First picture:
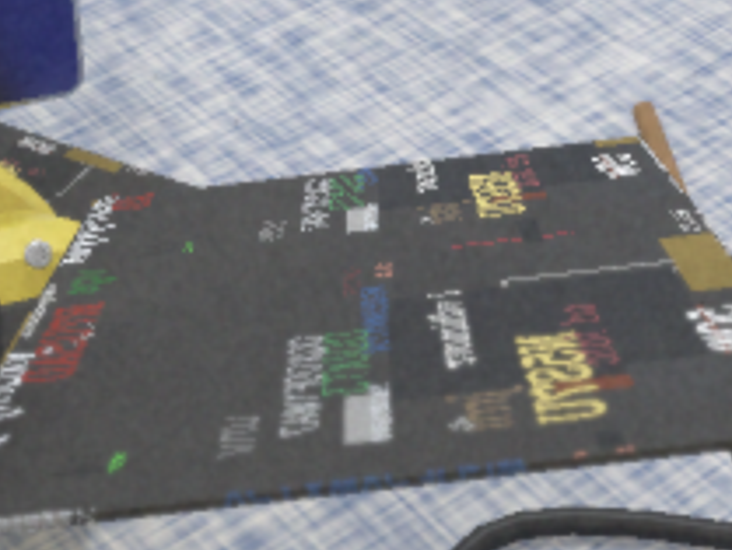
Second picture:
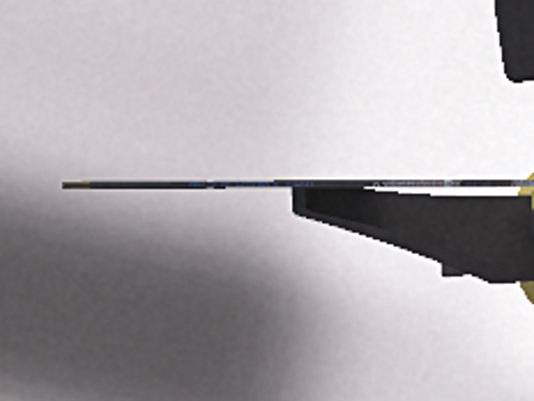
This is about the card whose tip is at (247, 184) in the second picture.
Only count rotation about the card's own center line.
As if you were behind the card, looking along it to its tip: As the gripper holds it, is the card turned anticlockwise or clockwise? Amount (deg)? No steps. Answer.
7° anticlockwise
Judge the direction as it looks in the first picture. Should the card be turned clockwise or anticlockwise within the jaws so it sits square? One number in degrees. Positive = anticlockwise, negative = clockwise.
-7
